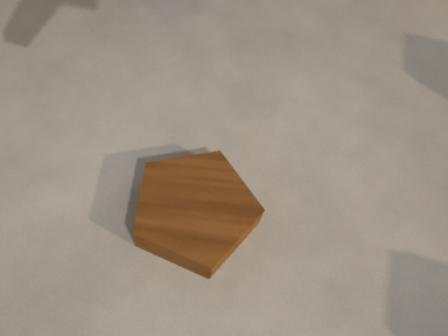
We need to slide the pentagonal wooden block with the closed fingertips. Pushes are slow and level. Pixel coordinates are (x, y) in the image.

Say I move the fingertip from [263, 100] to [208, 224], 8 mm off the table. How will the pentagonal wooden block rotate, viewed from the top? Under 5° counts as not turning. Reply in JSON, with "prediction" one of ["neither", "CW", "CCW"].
{"prediction": "CW"}
